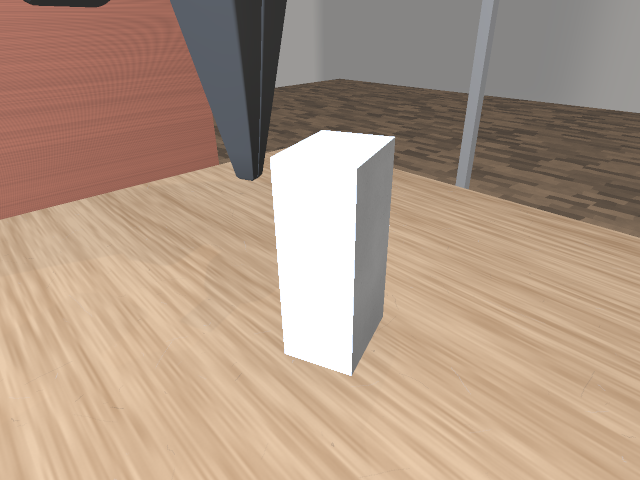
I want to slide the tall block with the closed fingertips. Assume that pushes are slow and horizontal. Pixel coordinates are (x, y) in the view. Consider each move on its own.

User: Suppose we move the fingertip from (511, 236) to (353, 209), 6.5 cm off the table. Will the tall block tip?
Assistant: Yes.

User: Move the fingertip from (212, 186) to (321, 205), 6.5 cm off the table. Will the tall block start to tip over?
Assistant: Yes.
